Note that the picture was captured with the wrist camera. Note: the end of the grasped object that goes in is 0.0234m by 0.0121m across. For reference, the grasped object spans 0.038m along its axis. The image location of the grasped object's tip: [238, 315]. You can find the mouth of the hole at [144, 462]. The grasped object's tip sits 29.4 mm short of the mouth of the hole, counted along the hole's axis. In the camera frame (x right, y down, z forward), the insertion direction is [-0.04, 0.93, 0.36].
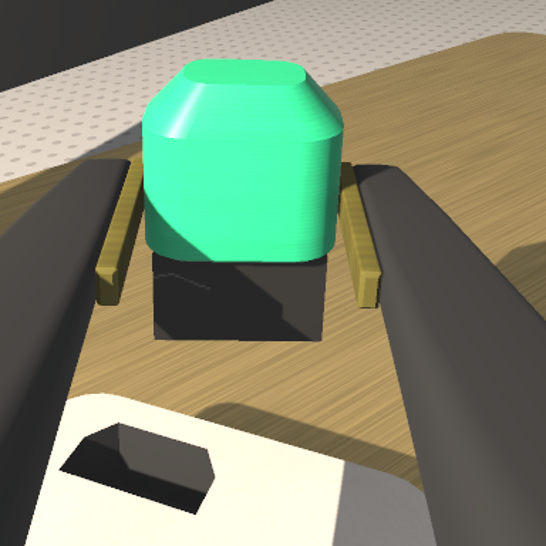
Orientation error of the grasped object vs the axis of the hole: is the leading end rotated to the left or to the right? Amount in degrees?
0.0°

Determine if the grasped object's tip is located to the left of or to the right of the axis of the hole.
Right

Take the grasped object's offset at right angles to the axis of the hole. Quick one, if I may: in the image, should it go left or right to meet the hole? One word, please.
left

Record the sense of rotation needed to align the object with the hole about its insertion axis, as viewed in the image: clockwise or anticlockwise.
clockwise

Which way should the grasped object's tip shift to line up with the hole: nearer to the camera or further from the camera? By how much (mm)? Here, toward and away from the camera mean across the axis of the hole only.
Further, 2.5 mm

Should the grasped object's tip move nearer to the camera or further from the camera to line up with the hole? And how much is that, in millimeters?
Further, 2.5 mm
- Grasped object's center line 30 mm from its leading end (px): [243, 127]
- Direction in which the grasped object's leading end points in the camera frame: [-0.04, 0.93, 0.36]
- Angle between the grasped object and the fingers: 90.0°
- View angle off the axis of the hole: 44.8°
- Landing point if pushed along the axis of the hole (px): [235, 469]
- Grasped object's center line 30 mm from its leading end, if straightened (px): [243, 127]
